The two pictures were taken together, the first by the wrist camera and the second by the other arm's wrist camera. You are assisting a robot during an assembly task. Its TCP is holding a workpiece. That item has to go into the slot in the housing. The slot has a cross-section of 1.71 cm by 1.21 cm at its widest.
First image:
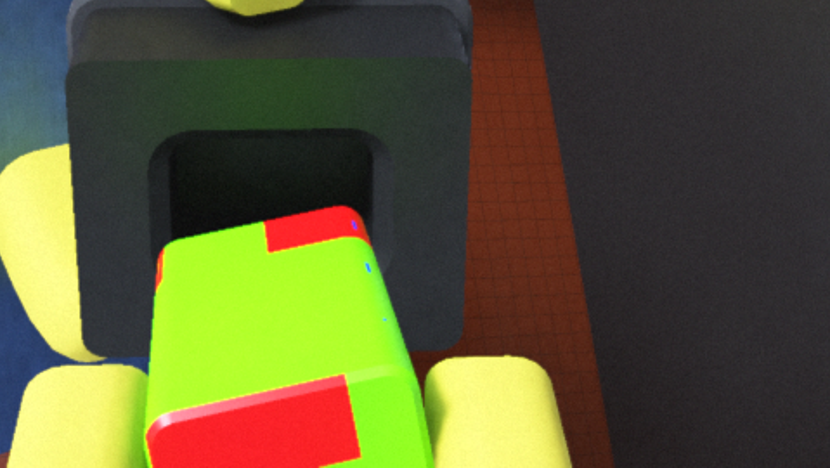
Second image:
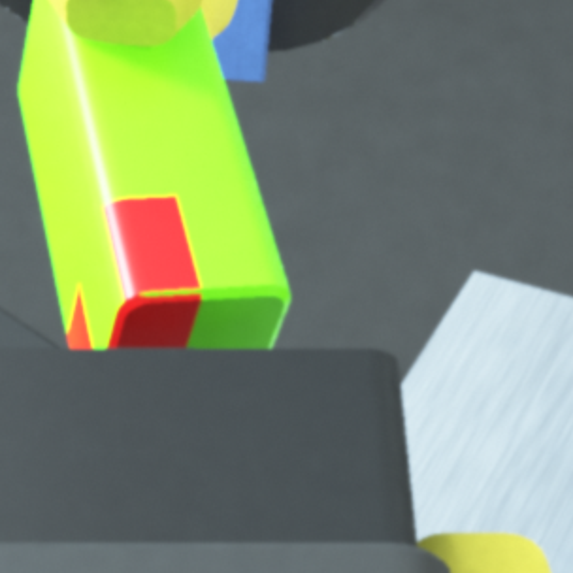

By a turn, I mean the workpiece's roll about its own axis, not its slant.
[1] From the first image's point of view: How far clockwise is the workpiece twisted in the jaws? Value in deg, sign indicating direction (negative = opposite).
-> -11

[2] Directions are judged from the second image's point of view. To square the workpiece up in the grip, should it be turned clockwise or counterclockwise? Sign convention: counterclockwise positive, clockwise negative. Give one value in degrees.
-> 11

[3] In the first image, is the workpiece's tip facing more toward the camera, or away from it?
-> Away
